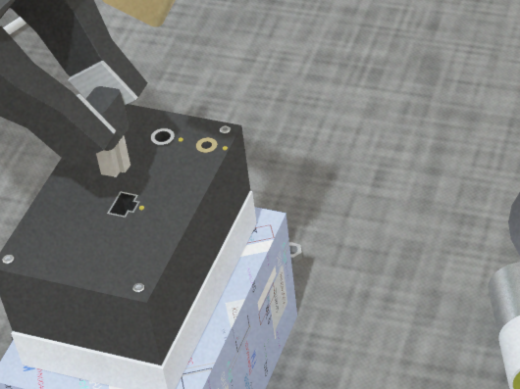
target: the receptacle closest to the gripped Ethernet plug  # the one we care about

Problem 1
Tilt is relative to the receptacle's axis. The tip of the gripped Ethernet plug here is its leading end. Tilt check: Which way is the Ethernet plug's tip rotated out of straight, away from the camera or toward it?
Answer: The tip is rotated 6° toward the camera.

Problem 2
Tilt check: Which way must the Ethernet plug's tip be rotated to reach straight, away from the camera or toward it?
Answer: The tip must be rotated 6° away from the camera.

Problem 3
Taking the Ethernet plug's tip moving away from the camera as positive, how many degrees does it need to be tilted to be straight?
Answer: 6°
